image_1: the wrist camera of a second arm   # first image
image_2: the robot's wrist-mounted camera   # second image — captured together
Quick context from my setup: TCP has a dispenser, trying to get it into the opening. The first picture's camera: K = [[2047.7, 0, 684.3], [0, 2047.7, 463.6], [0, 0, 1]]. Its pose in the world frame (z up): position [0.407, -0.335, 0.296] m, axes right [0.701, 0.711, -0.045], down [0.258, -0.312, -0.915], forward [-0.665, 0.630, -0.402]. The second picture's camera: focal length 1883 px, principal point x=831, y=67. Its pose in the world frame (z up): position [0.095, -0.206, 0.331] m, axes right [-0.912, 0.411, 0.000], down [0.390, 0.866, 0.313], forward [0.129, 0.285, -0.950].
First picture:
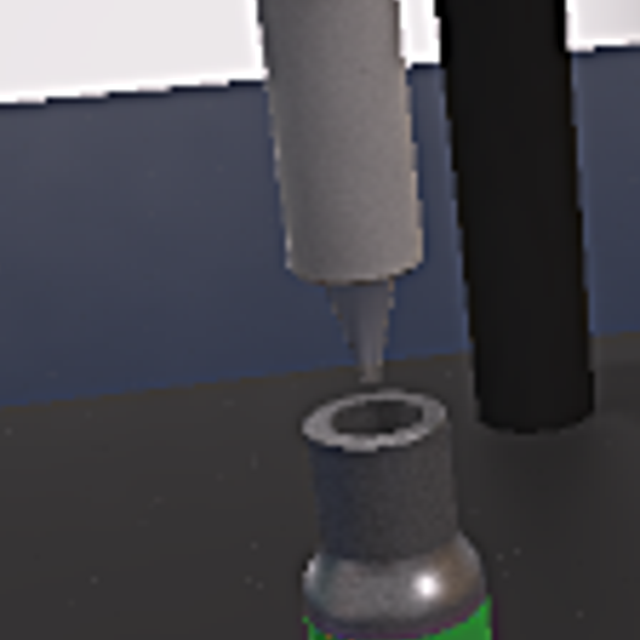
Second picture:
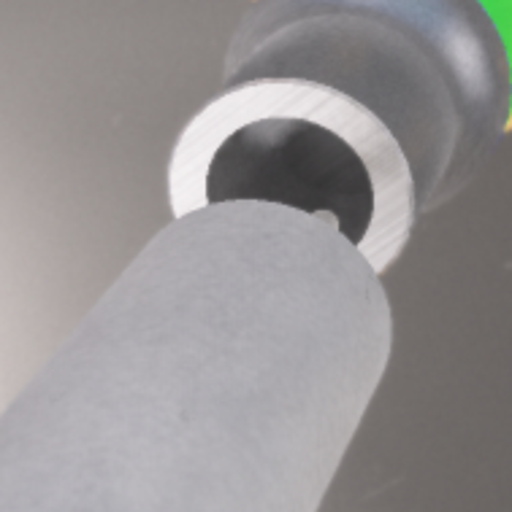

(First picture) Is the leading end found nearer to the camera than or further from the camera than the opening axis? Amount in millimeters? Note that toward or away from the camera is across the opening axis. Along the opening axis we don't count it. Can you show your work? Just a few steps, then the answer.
The first picture: leading end at x=370, y=380, opening at x=375, y=417
The second picture: leading end at x=324, y=222, opening at x=289, y=195
Let g be the gap along the axis, d the offset away from the first picture's camera, and s the offset to the right in the first picture
s ≈ -0.1 mm
In the first picture it looks 5.8 mm out along the axis: 0.93 g + 0.37 d = 5.8
In the second picture it looks 3.7 mm across the axis (right is positive): 0.89 d + 0.46 s = 3.7
Solving: g = 4.6 mm, d = 4.2 mm
Answer: further, 4.2 mm

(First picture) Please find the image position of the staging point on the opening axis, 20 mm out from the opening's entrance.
x=361, y=293

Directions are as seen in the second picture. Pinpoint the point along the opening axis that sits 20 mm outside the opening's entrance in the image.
x=219, y=292

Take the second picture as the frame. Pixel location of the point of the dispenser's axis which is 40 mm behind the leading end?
x=167, y=461

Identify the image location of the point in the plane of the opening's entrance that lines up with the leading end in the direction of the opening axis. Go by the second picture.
x=337, y=202

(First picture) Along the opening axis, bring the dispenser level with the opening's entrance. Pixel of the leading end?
x=373, y=407

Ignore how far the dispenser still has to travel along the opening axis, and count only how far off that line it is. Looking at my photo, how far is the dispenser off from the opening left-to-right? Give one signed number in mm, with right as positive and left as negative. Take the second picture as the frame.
+4.1 mm

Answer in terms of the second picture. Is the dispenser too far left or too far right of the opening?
right
